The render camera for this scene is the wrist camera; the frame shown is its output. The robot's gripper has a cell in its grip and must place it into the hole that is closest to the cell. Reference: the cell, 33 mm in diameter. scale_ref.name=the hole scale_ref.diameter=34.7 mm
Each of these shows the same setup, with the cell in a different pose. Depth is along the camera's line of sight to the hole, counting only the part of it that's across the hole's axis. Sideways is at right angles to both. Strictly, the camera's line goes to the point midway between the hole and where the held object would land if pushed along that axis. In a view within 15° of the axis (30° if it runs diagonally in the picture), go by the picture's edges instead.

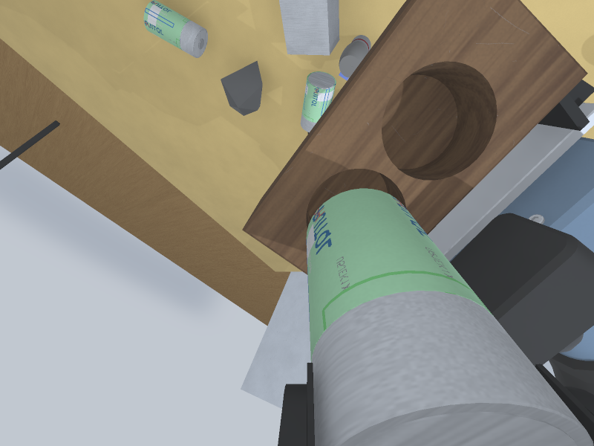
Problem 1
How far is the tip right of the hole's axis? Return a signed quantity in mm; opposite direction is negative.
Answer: -1.8
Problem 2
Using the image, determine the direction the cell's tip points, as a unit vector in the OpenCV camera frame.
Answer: [0.01, -0.45, 0.89]

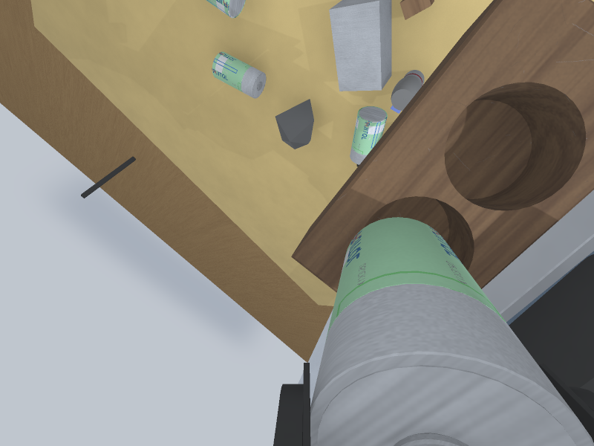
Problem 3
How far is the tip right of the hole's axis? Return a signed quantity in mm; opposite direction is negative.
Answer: -7.1
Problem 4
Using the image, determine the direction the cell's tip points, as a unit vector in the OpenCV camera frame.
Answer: [0.25, -0.26, 0.93]

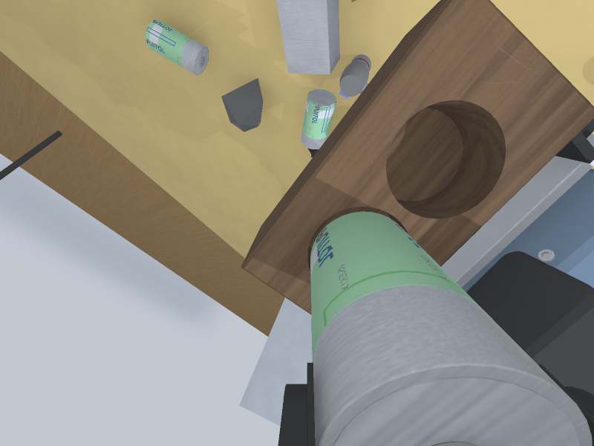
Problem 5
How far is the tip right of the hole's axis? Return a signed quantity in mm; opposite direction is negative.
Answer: 0.0
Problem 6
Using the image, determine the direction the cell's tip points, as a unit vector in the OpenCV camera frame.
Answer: [0.04, -0.30, 0.95]

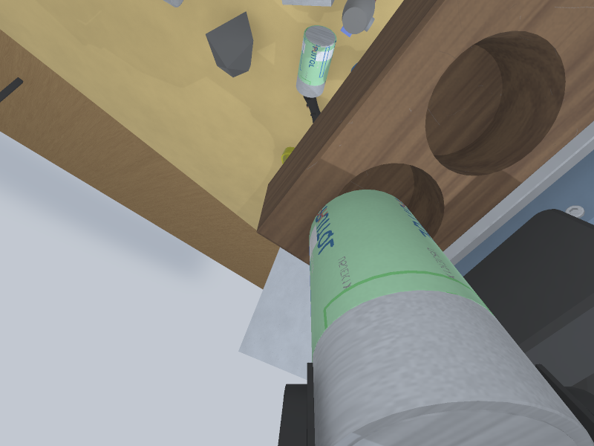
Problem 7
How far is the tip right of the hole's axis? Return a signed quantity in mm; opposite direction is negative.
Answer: -9.6
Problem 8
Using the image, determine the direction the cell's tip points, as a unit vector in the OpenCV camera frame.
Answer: [0.03, -0.45, 0.89]

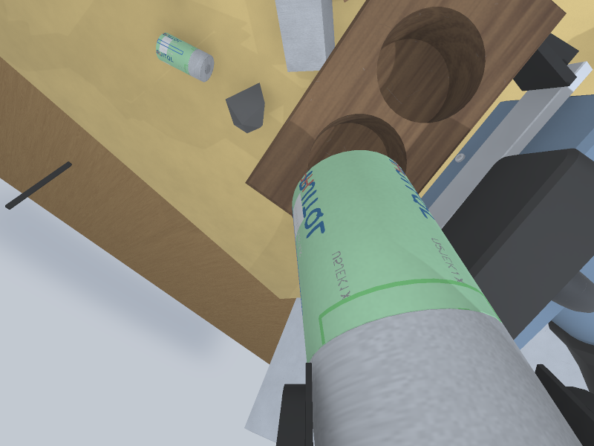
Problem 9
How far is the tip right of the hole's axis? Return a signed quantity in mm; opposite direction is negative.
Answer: -5.3
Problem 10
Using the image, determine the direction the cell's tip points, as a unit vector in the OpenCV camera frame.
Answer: [-0.07, -0.67, 0.74]

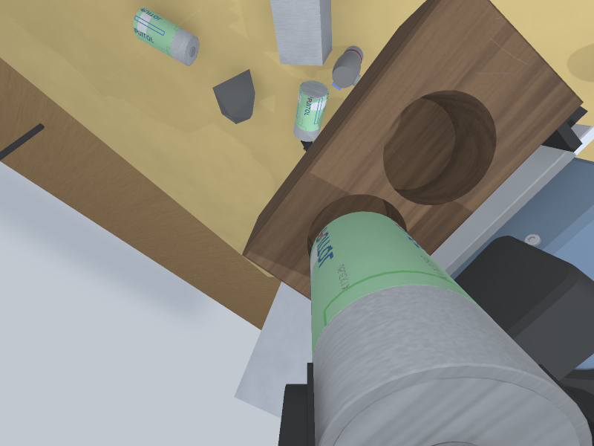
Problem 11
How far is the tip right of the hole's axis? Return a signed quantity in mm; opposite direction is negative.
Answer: -1.4
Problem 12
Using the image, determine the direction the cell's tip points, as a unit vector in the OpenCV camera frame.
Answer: [0.04, -0.30, 0.95]

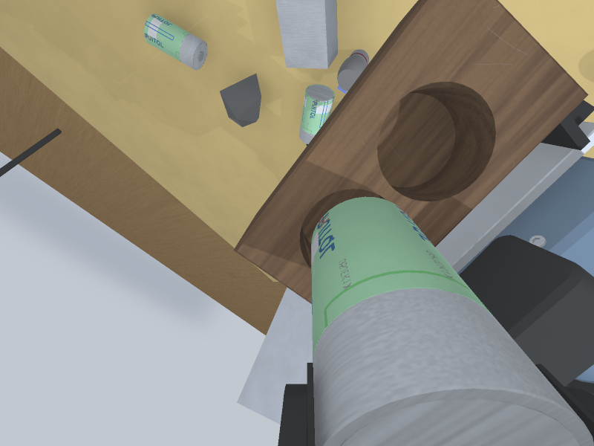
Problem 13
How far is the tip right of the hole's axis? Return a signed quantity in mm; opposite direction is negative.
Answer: 2.6
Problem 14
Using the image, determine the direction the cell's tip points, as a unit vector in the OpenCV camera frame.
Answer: [0.04, -0.40, 0.92]

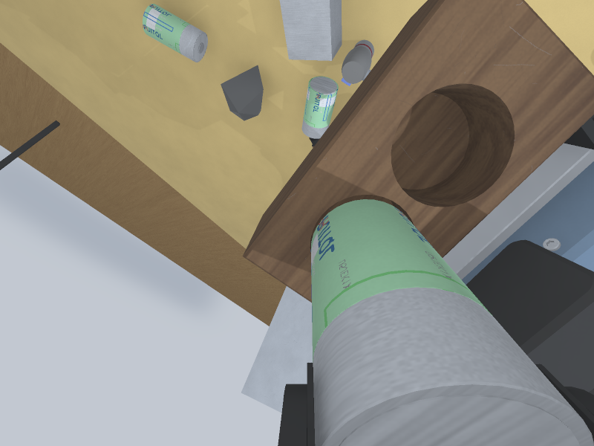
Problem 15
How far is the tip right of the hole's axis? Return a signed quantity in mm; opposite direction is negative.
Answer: -0.4
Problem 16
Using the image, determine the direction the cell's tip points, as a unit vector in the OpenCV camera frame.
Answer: [0.04, -0.38, 0.92]
